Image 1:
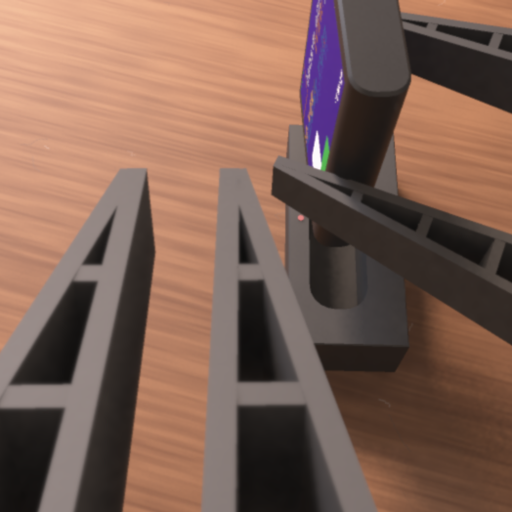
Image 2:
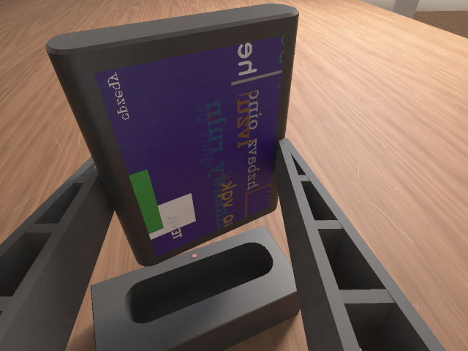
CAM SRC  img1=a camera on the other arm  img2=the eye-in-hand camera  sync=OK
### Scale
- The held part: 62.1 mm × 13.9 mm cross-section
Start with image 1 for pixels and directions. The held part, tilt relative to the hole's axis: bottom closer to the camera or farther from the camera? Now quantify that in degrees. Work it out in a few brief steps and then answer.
If it were straight, the held part would be seen about 35° from end-on
It's seen about 32° from end-on
Its rear end leans 35 - 32 = 3° closer to the camera, so its bottom points farther from the camera
=> 3° farther
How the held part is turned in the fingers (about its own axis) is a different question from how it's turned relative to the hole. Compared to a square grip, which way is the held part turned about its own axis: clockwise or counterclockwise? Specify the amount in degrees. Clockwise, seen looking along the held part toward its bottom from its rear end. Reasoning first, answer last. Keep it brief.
Across its bottom, its midline runs from (308, 160) to (346, 159)
Square in the fingers, that would run from (309, 153) to (345, 167)
So it's rolled about 27° counterclockwise
=> 27° counterclockwise
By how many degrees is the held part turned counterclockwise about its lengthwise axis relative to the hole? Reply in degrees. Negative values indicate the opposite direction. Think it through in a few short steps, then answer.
Across its bottom, its midline runs from (308, 160) to (346, 159)
Matched to the hole, that would run from (307, 159) to (346, 161)
So it's rolled about 5° counterclockwise
=> 5
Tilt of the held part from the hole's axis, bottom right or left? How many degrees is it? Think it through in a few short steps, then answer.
Bottom at (327, 160)
50 mm back along its center line: (349, 57)
If it were straight, that would be at (346, 51)
The difference has a component of 4.1 px right
At about 3.85 px/mm, that's 4.1 / 3.85 = 1.1 mm
Its rear end leans asin(1.1 / 50) = 1° that way, so its bottom points left
=> 1° left
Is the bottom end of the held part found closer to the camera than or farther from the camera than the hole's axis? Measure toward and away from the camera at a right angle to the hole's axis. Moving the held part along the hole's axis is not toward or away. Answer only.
farther
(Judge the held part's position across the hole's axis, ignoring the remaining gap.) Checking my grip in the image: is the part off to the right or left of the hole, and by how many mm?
Left, 7.0 mm
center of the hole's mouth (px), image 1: (336, 219)
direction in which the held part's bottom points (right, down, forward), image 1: [-0.05, 0.41, 0.91]
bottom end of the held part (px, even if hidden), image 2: (210, 225)
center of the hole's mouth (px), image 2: (203, 278)
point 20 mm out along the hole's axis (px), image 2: (200, 250)
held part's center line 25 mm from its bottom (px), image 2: (205, 180)
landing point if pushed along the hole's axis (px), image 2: (212, 262)
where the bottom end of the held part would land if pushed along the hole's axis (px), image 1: (319, 202)
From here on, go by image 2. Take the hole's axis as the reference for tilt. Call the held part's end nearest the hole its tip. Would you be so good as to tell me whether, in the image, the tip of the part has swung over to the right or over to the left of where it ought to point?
It has swung 2° over to the right.
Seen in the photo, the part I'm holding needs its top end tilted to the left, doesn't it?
No
